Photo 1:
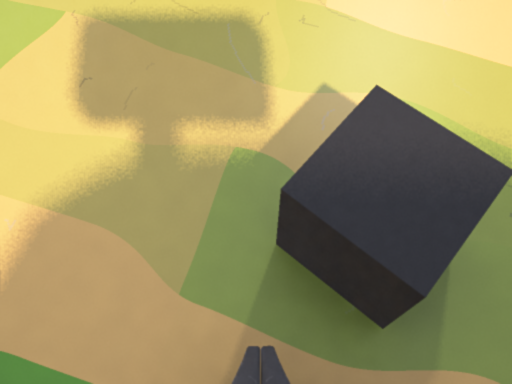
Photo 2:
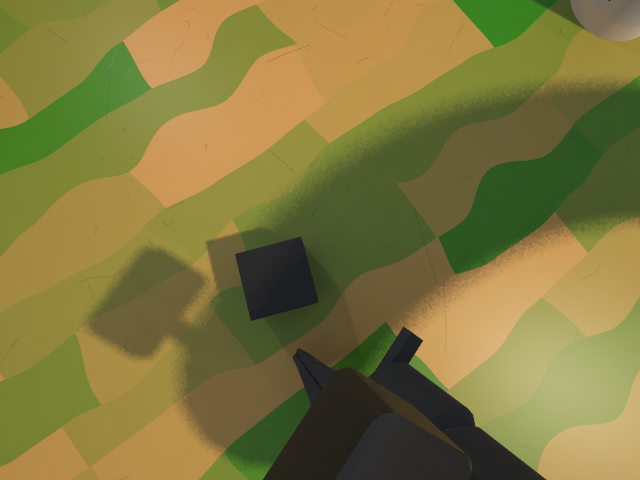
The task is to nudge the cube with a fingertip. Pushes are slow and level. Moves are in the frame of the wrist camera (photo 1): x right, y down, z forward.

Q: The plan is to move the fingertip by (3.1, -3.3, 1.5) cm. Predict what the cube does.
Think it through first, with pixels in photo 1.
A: The push goes from (260, 365) to (367, 232).
In photo 1, it goes mostly up.
The center of mass is at (379, 212). Projected to the push's height, it's at (371, 226).
The push's line passes through the center of mass.
Pushing up, through the center of mass, slides it with almost no turn.
Answer: It slides along with almost no turn.
